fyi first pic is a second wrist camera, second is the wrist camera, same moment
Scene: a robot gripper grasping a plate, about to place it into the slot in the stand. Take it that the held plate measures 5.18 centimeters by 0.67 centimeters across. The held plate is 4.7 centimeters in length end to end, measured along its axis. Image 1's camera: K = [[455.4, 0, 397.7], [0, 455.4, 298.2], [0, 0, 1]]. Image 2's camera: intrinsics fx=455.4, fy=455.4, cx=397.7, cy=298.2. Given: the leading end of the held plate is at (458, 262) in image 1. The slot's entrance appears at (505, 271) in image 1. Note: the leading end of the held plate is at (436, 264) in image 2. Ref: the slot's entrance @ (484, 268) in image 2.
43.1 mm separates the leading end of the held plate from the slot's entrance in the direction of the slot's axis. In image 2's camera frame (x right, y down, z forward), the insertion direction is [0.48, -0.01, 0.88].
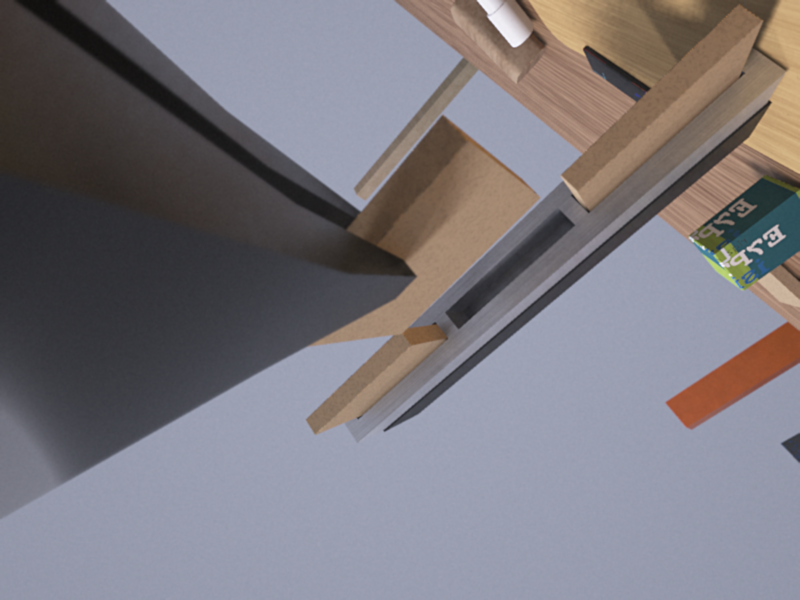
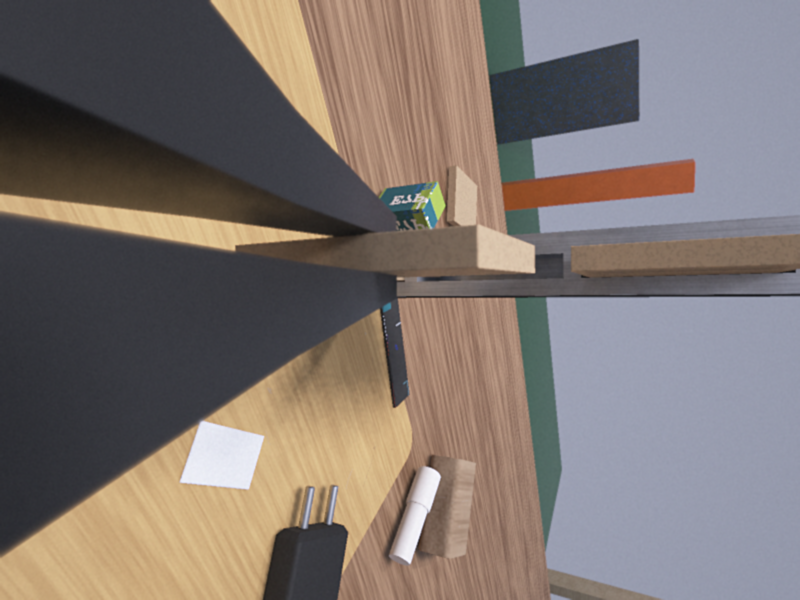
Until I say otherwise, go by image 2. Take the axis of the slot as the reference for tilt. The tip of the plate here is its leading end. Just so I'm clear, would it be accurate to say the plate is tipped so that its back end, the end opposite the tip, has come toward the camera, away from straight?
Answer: Yes

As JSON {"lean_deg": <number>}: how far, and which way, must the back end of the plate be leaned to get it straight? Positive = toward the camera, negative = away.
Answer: {"lean_deg": -2}

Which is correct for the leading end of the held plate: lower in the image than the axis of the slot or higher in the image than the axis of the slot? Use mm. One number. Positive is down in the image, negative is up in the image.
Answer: 1.0

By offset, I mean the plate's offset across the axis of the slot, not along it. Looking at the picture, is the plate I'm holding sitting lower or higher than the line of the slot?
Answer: lower

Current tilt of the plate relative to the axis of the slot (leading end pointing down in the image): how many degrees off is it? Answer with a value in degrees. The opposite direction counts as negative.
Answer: -1

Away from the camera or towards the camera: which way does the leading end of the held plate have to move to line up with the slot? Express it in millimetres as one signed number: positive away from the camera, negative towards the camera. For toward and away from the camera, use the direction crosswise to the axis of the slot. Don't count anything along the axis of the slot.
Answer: 0.6
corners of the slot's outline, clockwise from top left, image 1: (444, 312), (557, 207), (575, 225), (458, 329)
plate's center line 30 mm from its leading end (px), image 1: (400, 252)
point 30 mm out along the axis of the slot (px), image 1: (477, 267)
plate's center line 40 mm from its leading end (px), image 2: (358, 256)
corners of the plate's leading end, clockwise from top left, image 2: (355, 256), (534, 245), (534, 273), (356, 279)
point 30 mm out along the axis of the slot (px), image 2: (453, 263)
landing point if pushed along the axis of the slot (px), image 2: (485, 271)
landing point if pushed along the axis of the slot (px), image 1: (502, 270)
